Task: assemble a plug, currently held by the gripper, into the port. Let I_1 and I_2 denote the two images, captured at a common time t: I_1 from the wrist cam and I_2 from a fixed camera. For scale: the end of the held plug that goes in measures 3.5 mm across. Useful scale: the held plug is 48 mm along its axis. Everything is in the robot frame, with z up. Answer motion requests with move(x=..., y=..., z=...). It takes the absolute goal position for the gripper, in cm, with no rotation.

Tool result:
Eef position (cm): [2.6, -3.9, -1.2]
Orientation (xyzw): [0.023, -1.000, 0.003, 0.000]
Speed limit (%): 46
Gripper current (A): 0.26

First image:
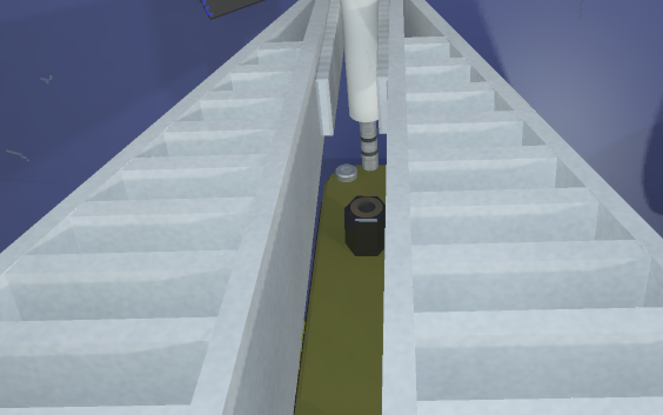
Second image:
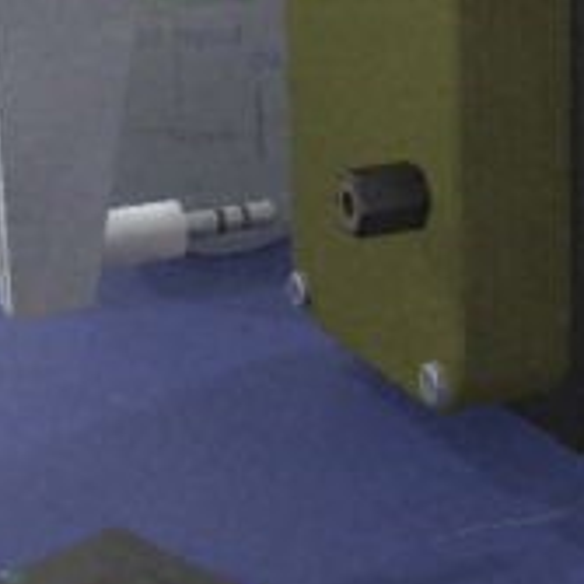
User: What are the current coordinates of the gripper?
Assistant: [2.6, -3.9, -1.2]
